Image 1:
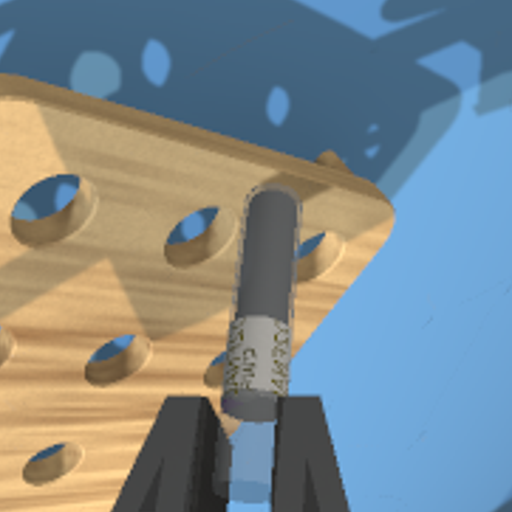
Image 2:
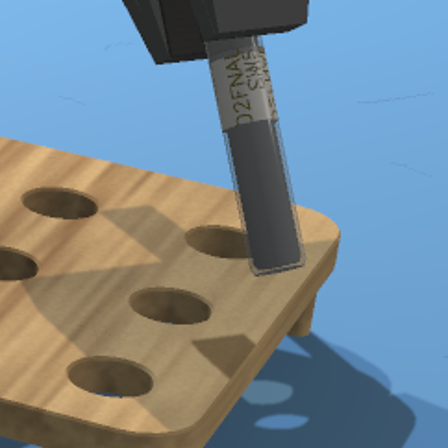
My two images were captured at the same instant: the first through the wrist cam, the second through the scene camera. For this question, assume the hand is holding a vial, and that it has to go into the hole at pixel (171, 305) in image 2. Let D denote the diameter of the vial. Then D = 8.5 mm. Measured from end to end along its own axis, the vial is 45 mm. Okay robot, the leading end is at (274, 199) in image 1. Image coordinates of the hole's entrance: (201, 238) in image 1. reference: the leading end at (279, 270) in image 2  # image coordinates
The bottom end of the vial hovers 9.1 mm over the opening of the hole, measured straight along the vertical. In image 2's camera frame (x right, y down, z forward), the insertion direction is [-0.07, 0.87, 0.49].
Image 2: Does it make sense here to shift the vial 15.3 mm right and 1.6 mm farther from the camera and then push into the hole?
Not yet. That move goes the wrong way. Tilt the vial's rear end 20° right and 29° closer to the camera, pivoting on its leading end. Move the vial 15.3 mm left and 1.6 mm farther from the camera. Then push it straight in.
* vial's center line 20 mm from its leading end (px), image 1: (261, 316)
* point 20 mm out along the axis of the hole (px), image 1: (262, 326)
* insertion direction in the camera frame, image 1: [-0.58, -0.69, 0.43]
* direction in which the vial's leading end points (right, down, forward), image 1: [-0.02, -0.86, 0.51]
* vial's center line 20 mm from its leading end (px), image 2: (253, 141)
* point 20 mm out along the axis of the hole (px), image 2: (189, 185)
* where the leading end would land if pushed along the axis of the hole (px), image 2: (270, 324)
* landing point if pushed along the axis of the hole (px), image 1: (245, 162)
